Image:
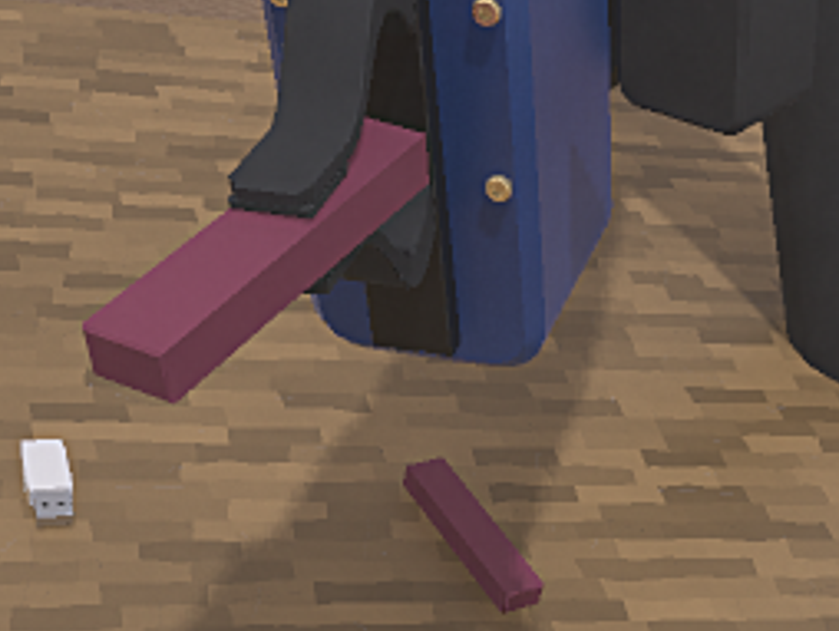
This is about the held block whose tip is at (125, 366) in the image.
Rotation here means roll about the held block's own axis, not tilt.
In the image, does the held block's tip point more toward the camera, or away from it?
Toward
